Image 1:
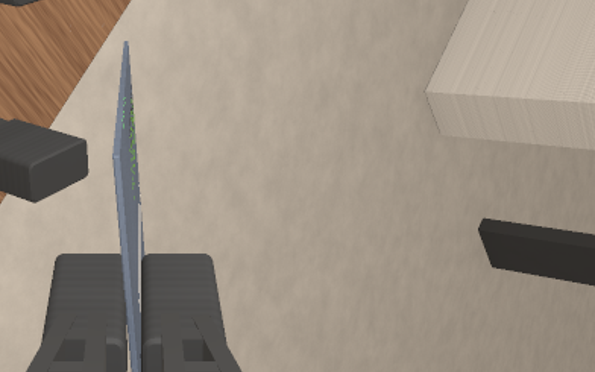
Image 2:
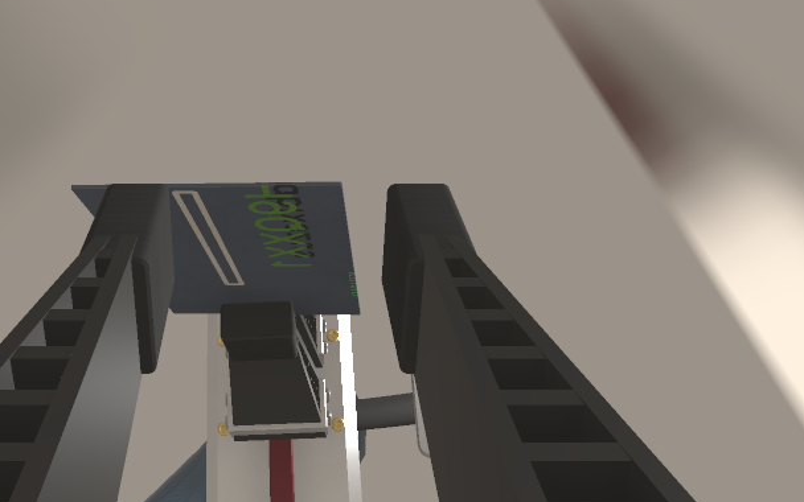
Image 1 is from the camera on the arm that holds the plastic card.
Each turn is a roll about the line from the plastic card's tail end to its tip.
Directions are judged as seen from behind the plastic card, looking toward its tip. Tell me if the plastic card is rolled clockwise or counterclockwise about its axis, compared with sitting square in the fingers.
counterclockwise
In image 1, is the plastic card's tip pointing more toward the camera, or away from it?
away
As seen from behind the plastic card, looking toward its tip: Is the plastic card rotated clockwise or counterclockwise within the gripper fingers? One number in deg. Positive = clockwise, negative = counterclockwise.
-4.4
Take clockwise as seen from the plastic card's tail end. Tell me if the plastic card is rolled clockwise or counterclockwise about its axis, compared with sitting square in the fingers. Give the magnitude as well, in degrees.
counterclockwise, 4.4°
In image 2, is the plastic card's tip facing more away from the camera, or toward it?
toward
